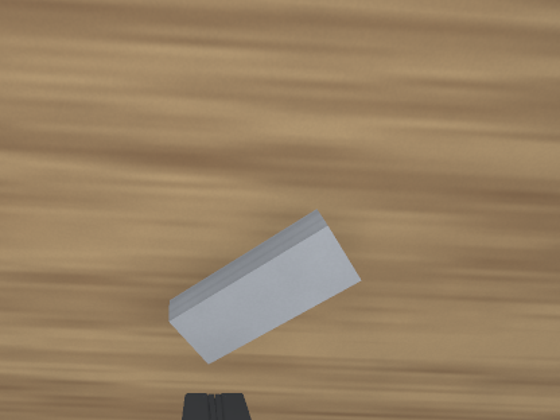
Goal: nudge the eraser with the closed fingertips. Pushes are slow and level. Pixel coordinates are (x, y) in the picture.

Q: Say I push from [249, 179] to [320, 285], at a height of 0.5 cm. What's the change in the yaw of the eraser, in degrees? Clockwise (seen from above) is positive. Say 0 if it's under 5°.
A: 51
